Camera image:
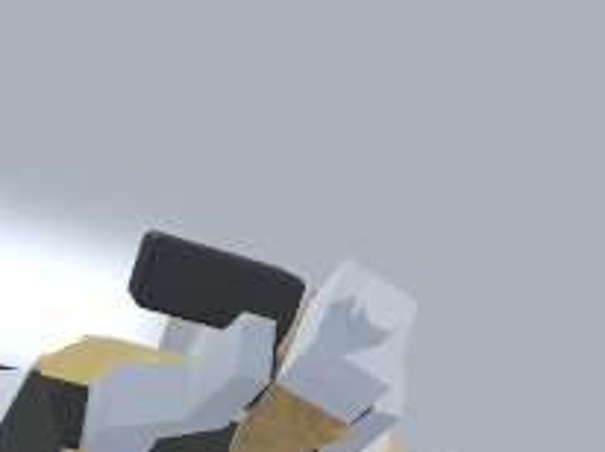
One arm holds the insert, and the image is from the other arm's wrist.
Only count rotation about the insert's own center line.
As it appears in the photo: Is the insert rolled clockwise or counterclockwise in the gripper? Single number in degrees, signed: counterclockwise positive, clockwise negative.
-17

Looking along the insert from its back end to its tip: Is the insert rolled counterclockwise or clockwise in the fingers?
counterclockwise
